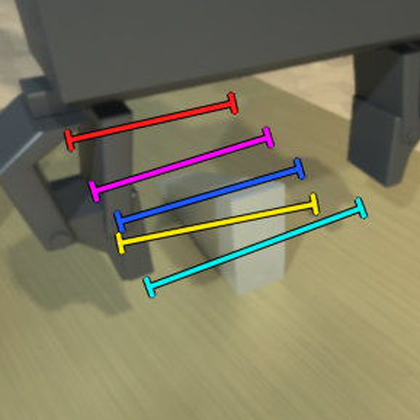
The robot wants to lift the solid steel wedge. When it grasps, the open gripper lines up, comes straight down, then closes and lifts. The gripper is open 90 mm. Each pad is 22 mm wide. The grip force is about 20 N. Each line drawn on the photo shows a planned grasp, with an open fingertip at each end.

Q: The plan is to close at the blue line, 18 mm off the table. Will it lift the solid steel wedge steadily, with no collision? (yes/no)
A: yes
